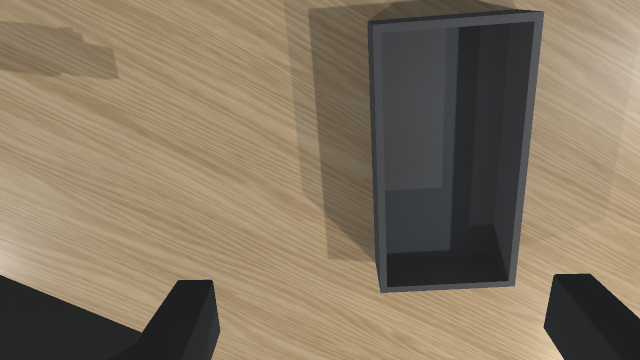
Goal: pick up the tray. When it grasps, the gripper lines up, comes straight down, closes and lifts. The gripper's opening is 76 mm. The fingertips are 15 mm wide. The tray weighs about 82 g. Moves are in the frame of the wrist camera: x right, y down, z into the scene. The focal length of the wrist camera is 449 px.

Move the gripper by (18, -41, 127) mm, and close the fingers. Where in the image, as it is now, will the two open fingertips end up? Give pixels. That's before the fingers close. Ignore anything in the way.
(309, 157) and (457, 153)

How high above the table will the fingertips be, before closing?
40 mm

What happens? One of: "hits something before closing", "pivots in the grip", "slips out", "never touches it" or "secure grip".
never touches it

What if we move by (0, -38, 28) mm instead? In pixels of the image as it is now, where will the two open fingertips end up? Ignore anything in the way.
(238, 150) and (499, 144)

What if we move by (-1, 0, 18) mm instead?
(229, 288) and (511, 284)
